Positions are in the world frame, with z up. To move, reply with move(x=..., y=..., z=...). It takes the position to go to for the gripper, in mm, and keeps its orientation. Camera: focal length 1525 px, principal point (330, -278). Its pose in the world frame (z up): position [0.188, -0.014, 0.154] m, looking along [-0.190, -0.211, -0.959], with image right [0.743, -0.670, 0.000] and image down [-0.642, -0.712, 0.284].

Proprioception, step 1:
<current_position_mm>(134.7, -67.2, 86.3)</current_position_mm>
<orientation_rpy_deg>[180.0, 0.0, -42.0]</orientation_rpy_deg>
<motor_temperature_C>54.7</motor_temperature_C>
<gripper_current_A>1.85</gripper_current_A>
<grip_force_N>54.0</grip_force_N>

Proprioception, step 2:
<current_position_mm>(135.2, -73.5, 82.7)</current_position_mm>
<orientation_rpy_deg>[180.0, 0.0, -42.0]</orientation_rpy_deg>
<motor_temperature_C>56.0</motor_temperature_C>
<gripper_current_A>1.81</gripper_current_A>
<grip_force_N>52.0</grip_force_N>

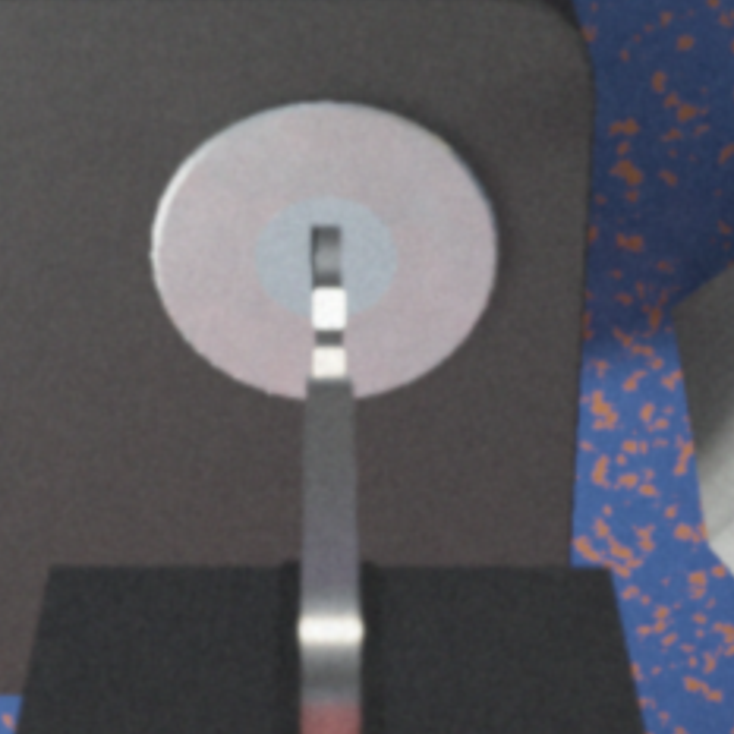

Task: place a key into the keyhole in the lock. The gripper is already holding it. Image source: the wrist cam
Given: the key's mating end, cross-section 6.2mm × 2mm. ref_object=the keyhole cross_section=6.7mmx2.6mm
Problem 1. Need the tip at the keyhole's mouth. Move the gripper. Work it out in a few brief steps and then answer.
Now at (135.2, -73.5, 82.7)
Move by (-5.5, -5.8, -8.0)
x: 135.2 - 5.5 = 129.7
y: -73.5 - 5.8 = -79.3
z: 82.7 - 8.0 = 74.7
So: move(x=129.7, y=-79.3, z=74.7)

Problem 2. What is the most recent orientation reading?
[180.0, 0.0, -42.0]

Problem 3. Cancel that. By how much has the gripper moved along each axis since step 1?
(0.5, -6.3, -3.6)
